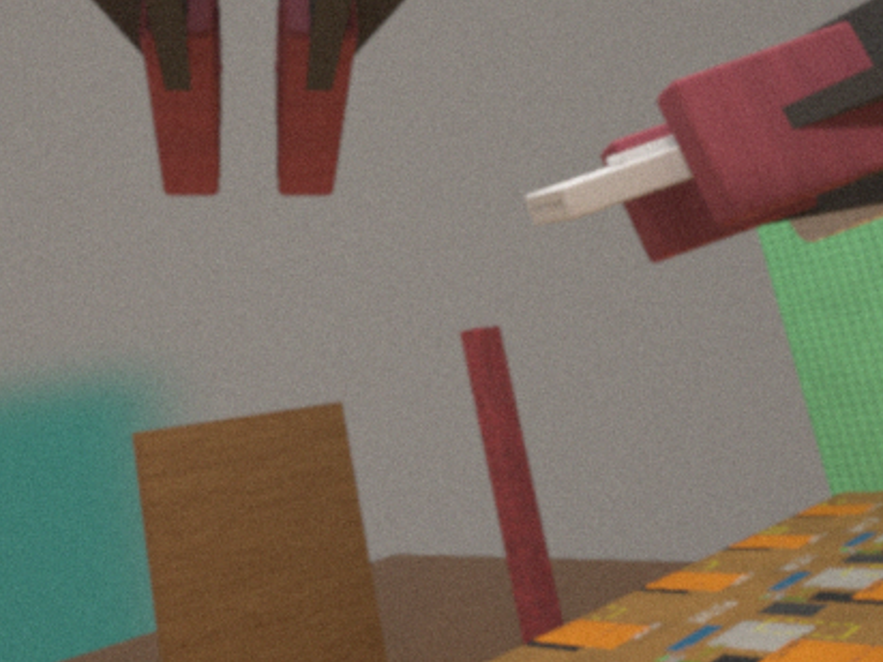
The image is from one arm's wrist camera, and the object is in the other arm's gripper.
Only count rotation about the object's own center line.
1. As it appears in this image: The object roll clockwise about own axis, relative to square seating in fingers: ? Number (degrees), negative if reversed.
+13
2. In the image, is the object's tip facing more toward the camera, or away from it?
toward
